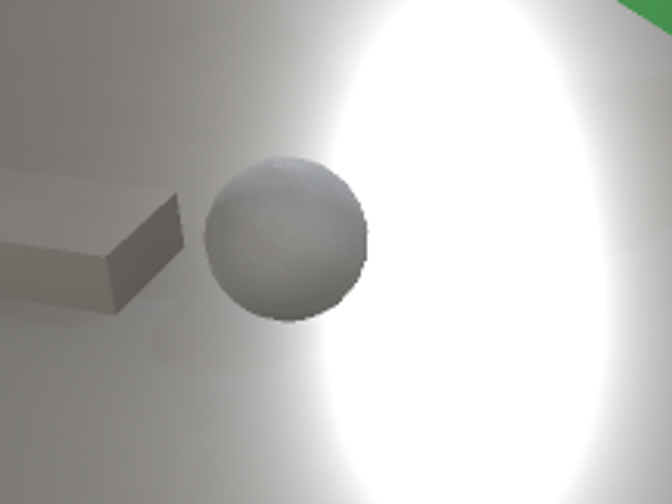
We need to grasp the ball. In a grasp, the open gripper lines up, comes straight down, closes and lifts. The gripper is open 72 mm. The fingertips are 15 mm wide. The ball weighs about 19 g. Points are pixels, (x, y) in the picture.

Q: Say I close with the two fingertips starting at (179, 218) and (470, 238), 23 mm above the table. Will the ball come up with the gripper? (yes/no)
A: yes
